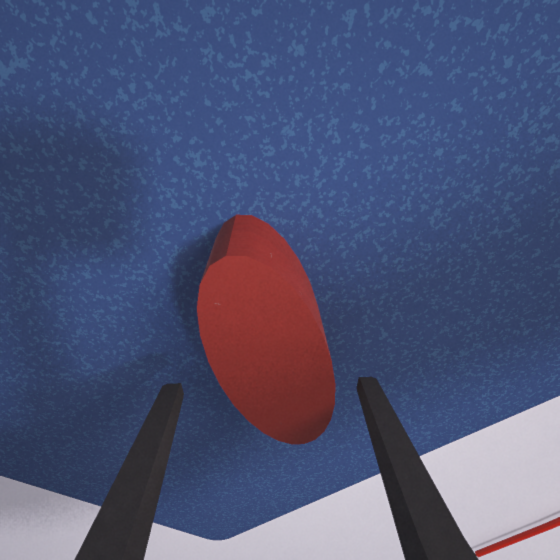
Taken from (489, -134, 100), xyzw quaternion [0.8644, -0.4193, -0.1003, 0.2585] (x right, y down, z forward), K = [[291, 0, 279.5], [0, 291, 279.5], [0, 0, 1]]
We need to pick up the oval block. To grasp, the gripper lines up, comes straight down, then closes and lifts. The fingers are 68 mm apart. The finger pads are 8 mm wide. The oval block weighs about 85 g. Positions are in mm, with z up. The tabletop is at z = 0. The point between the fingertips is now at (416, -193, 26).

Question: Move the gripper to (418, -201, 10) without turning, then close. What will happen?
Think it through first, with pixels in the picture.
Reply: Open fingertips: (208, 361) and (362, 356)
Their height above the table: 10 mm
Way in: clear.
The fingers overlap it by 21 mm from their tips.
Width at the pads: 40 mm
Once gripped, the pads press on it about 10° from head-on.
Weight: about 85 g
Center of mass: (273, 340), 17 mm horizontally from the middle of where it's gripped
The pads can hold that.
Answer: It's held firmly, and lifts cleanly.

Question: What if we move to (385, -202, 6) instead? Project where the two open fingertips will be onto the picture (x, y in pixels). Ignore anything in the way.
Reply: (176, 393) and (313, 388)

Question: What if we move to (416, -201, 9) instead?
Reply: (207, 363) and (359, 358)

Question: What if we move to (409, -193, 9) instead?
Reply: (183, 364) and (336, 359)

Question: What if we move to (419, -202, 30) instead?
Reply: (206, 400) and (382, 394)

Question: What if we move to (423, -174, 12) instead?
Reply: (156, 329) and (329, 325)
